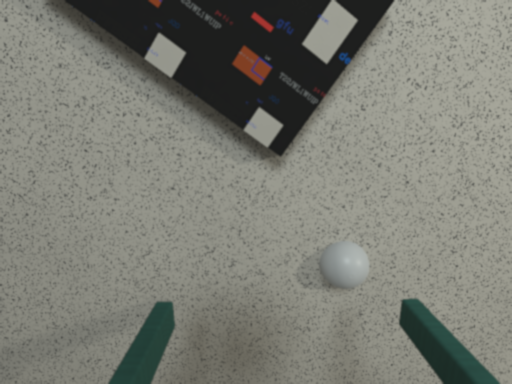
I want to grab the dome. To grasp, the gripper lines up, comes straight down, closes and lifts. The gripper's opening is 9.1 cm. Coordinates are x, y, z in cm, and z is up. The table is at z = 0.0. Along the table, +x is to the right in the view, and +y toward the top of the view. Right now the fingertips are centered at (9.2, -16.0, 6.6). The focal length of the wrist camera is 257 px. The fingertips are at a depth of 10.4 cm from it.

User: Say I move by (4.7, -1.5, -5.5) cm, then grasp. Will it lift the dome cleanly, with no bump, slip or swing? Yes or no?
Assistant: No
